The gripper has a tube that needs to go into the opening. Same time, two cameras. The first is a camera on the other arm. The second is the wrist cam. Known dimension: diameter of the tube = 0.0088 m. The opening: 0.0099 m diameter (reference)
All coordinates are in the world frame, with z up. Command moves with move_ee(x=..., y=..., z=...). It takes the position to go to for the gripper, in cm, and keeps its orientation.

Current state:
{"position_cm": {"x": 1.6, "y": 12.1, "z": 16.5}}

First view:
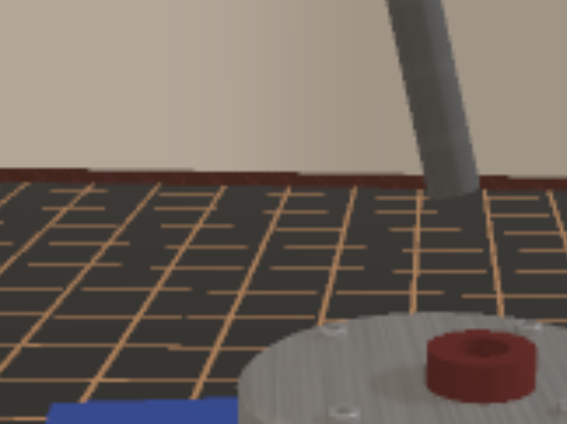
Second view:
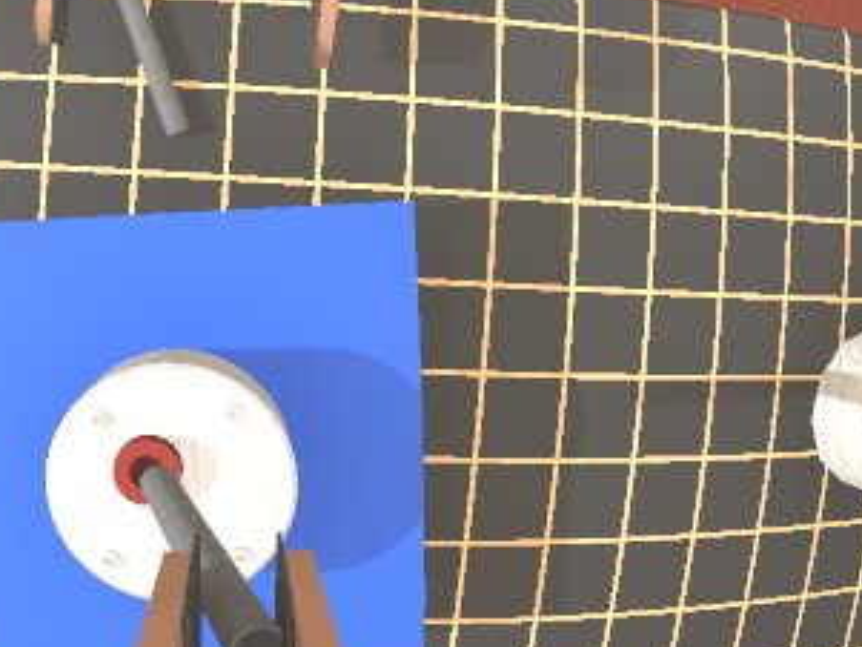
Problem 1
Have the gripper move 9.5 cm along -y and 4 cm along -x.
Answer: move_ee(x=-2.4, y=2.6, z=16.5)
